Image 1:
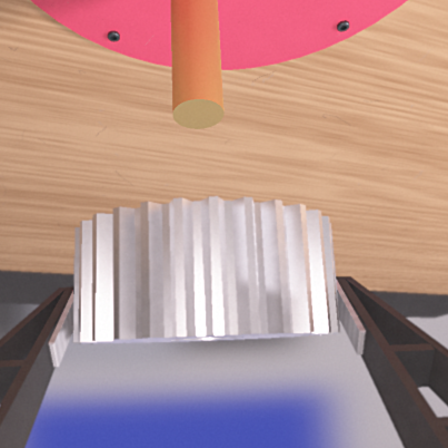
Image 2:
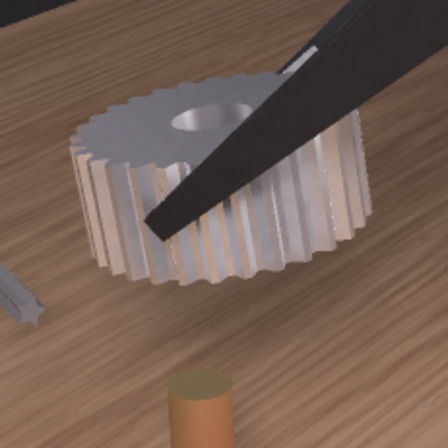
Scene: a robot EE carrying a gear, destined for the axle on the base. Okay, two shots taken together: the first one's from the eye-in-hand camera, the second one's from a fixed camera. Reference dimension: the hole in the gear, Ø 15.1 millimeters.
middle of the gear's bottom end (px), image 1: [203, 234]
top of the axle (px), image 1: [198, 114]
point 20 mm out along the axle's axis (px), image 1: [201, 186]
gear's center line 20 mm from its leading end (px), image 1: [206, 328]
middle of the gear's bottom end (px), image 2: [230, 226]
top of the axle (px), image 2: [199, 384]
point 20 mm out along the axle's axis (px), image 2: [195, 294]
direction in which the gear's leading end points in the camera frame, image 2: [0.17, 0.92, 0.36]
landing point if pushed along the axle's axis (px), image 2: [237, 388]
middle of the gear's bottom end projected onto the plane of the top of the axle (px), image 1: [197, 95]

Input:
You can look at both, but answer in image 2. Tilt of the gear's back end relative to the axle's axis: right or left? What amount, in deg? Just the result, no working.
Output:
left, 7°

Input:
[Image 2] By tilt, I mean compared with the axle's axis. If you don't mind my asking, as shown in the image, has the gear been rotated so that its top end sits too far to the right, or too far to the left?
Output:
Its top end sits 7° too far to the left.

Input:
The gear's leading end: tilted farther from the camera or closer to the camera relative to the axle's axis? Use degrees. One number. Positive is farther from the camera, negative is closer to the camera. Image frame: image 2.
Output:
-3

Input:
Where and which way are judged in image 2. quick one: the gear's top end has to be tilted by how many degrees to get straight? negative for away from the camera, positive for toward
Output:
+3°

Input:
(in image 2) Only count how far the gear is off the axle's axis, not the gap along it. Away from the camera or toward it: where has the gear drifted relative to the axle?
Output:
Toward it

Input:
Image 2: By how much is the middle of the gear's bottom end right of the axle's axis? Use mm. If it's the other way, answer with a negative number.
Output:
7.4

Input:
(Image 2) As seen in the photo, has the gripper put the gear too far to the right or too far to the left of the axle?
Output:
It has put it too far to the right.

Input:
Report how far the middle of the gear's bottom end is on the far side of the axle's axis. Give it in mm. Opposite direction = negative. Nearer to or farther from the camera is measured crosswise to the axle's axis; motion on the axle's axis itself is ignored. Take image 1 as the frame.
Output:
-7.8
